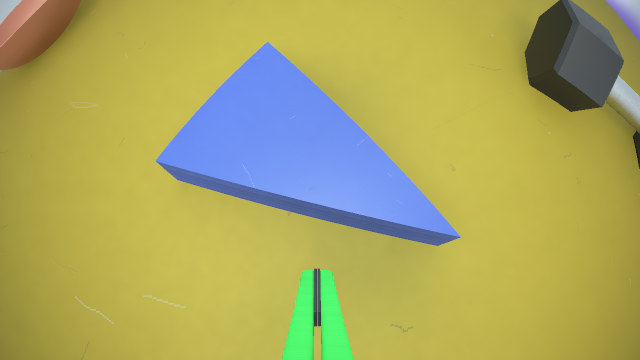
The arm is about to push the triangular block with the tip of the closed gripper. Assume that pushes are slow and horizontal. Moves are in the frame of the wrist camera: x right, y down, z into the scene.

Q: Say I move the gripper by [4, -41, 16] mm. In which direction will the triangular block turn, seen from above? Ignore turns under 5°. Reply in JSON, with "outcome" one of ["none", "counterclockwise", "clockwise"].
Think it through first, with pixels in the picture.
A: The push goes from [317, 275] to [327, 158].
In the picture, it goes mostly up.
The center of mass is at [285, 145].
The push's line passes right of the center of mass.
Pushing up, right of the center of mass, turns it counterclockwise.
Answer: {"outcome": "counterclockwise"}
